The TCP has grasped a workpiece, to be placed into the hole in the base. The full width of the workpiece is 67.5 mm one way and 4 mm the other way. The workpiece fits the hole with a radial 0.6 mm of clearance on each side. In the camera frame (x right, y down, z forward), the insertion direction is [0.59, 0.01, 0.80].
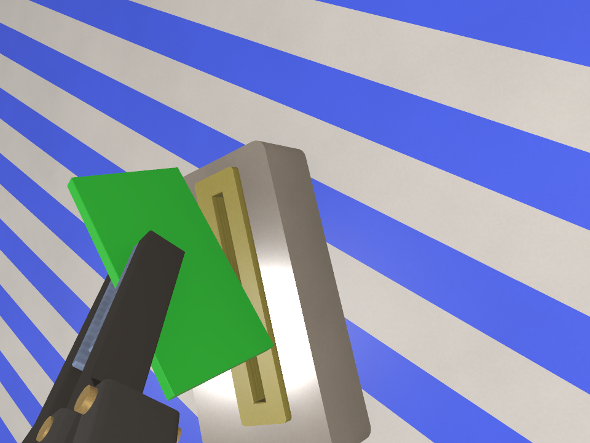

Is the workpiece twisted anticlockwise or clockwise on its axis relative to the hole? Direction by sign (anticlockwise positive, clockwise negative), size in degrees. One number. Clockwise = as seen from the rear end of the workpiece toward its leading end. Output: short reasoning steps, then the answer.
Across its leading end, its midline runs from (175, 170) to (271, 348)
Matched to the hole, that would run from (190, 156) to (252, 355)
So it's rolled about 17° anticlockwise
So: 17
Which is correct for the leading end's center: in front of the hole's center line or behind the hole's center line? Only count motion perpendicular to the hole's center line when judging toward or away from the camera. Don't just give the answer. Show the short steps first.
Leading end at (220, 254), hole at (236, 294)
Gap along the axis ≈ 3.7 mm
Pushed straight in, it lands at (228, 254)
Its miss has a component of 4.1 px away from the viewer
Scale that way ≈ 2.22 px/mm
Offset = 4.1 / 2.22 = 1.8 mm
So: Behind
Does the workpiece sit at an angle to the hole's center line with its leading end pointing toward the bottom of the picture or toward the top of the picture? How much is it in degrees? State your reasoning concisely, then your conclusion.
Leading end at (220, 254)
30 mm back along its center line: (139, 277)
If it were straight, that would be at (143, 259)
The difference has a component of 16.5 px toward the bottom of the picture
At about 3.6 px/mm, that's 16.5 / 3.6 = 4.6 mm
Its rear end leans asin(4.6 / 30) = 9° that way, so its leading end points toward the top of the picture
So: Up, 9 deg
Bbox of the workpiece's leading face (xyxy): [173, 167, 274, 350]
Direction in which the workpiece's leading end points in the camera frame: [0.65, -0.16, 0.74]
